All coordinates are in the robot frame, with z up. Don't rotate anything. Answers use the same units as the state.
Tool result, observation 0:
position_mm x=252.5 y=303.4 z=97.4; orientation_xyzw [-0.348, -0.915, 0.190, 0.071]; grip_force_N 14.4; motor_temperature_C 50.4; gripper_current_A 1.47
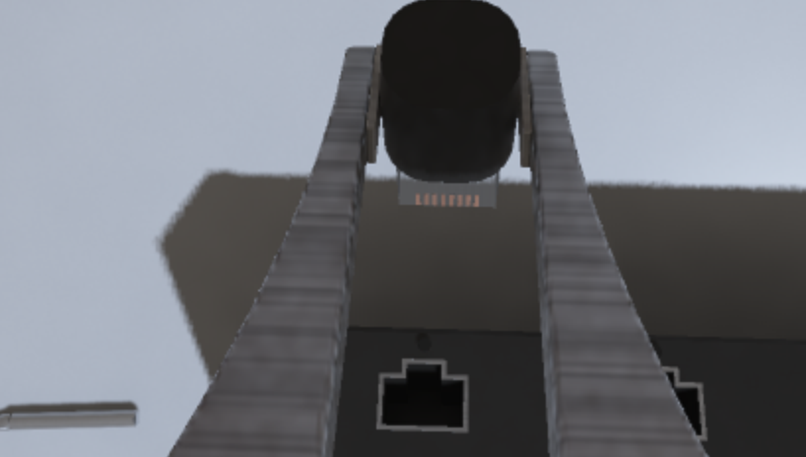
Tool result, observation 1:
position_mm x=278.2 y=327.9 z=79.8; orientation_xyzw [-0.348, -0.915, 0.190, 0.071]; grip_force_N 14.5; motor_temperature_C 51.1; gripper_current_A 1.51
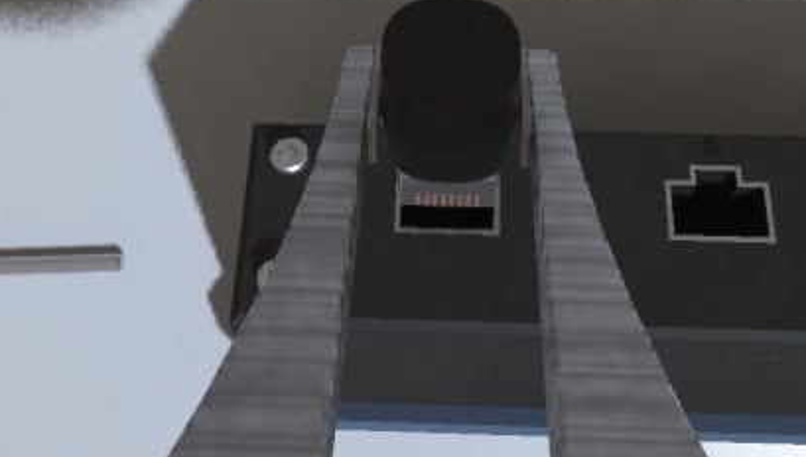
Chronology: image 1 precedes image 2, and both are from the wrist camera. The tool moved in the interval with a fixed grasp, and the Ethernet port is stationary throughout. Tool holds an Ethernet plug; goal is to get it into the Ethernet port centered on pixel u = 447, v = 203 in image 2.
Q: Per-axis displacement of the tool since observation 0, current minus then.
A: x=25.7 y=24.5 z=-17.6
